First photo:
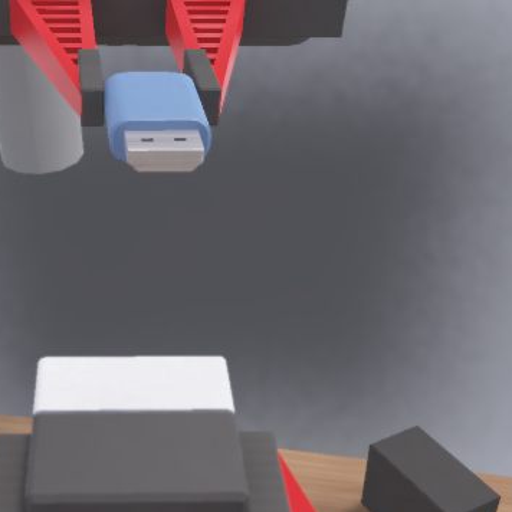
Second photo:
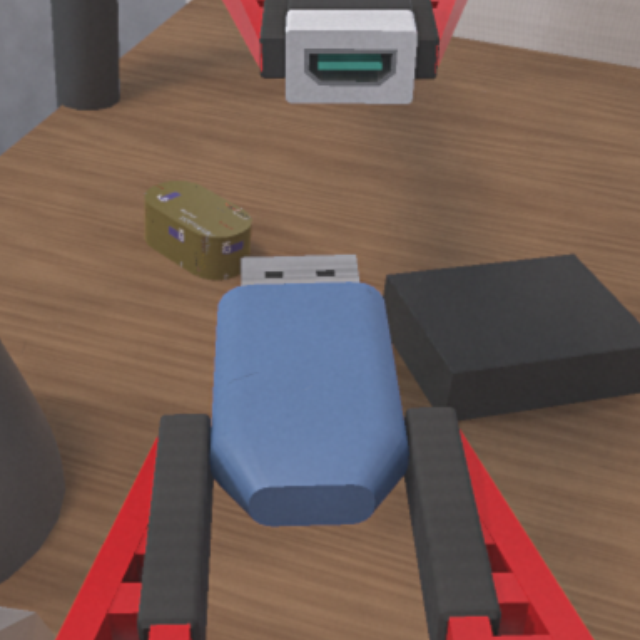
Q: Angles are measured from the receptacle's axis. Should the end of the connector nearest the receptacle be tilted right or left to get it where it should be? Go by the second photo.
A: right
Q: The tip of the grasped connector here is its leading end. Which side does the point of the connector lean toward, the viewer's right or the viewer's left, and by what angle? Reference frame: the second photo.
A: The viewer's left, 2.8°
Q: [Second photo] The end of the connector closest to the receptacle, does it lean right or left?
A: It leans left.
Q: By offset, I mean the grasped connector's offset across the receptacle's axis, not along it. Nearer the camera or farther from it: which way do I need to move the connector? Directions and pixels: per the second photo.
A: Farther from it.
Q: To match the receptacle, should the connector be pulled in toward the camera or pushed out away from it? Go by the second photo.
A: Pushed out
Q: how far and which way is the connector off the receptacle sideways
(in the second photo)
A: 7.6 mm left
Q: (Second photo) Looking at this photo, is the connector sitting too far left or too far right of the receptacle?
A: It's sitting too far left.
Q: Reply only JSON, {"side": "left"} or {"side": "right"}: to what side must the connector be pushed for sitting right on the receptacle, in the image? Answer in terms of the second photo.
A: {"side": "right"}
